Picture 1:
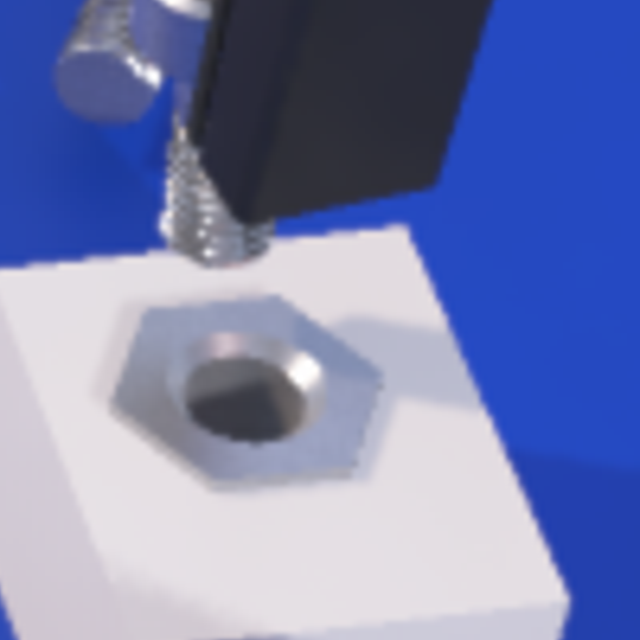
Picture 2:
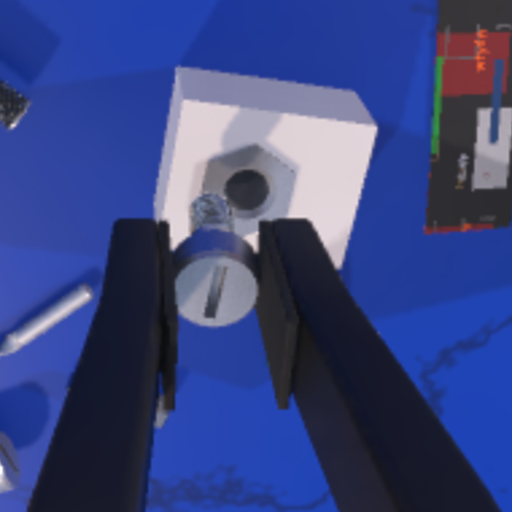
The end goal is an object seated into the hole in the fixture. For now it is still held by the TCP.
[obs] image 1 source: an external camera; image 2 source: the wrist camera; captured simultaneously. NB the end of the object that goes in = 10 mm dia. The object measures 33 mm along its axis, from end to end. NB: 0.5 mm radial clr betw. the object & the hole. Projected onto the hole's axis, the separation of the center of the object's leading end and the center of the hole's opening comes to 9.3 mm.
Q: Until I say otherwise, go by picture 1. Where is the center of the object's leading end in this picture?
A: (218, 235)
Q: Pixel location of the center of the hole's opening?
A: (247, 387)
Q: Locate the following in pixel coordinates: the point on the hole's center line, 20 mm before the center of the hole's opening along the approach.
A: (283, 220)
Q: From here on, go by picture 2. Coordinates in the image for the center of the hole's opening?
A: (247, 193)
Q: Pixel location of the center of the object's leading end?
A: (210, 210)
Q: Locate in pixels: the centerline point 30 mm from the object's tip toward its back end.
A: (214, 284)
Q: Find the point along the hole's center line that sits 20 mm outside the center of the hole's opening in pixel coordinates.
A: (258, 232)
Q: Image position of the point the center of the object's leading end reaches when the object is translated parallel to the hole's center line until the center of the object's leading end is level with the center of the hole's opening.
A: (206, 192)
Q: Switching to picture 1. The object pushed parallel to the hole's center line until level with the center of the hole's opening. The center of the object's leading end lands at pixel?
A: (202, 312)
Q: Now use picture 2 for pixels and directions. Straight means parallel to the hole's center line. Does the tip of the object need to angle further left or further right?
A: Further left
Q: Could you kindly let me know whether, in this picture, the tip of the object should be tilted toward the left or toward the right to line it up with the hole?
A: The tip should be tilted toward the left.
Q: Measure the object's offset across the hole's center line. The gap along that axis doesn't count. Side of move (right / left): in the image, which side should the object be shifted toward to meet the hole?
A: Right
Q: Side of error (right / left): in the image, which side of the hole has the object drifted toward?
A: Left
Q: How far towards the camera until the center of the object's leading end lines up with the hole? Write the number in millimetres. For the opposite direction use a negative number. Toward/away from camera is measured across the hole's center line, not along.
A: -2.5
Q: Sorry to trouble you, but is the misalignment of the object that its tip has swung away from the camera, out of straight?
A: No
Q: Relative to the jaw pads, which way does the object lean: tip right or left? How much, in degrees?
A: Right, 3°
